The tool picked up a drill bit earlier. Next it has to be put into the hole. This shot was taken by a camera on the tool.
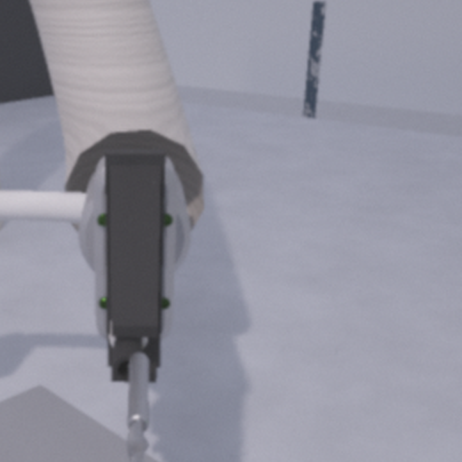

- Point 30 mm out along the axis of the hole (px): (126, 432)

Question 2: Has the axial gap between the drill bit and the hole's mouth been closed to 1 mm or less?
Yes

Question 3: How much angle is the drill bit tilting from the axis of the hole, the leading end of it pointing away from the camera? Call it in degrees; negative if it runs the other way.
0
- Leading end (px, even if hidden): (138, 360)
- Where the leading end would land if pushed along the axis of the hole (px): (138, 359)

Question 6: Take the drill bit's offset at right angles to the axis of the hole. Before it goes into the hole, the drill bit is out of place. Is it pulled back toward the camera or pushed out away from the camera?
Pulled back
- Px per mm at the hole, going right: 3.6
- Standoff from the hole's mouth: 0.2 mm
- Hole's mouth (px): (128, 369)
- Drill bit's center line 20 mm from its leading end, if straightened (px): (139, 399)

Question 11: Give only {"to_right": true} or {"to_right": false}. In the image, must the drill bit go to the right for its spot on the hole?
{"to_right": false}
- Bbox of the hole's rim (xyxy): [117, 360, 138, 378]
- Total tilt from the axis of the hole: 1°
